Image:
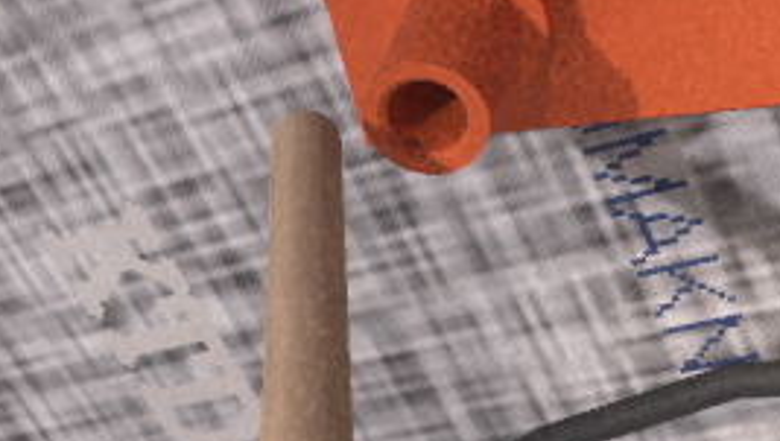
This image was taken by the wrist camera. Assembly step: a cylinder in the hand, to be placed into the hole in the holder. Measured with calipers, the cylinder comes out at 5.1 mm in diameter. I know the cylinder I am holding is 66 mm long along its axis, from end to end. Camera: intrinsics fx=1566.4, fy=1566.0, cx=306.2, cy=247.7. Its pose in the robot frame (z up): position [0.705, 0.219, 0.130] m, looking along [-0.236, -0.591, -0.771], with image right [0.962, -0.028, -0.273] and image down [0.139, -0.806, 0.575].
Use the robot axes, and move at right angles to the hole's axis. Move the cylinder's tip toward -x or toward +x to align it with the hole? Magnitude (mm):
8.2 mm +x
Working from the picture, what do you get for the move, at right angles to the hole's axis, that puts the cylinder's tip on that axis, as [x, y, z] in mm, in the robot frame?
[8.2, 0.9, 0.0]
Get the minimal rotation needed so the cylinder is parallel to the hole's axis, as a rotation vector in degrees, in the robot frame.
[5, -16, 0]
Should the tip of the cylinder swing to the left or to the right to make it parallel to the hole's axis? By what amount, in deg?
12.7° right
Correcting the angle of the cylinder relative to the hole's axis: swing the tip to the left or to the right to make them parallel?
Right
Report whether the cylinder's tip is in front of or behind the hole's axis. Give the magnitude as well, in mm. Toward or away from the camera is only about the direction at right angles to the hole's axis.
3.8 mm behind
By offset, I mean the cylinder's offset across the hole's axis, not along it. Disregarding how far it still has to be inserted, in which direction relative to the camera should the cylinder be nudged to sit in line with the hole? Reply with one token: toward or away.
toward
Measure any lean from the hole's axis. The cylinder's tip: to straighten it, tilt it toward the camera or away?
Toward, by 11.1°.
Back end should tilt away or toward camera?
away
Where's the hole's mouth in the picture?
(425, 120)
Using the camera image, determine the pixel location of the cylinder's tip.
(306, 140)
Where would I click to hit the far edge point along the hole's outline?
(409, 150)
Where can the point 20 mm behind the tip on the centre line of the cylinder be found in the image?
(306, 283)
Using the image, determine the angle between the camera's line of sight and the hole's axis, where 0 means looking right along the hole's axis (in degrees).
33.5
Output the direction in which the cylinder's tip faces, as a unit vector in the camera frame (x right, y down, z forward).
[0.00, -0.51, 0.86]
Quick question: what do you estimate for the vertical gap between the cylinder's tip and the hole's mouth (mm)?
3.5
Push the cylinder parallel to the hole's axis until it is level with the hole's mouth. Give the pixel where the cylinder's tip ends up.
(319, 116)
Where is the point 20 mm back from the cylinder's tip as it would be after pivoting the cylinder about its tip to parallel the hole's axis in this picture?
(222, 302)
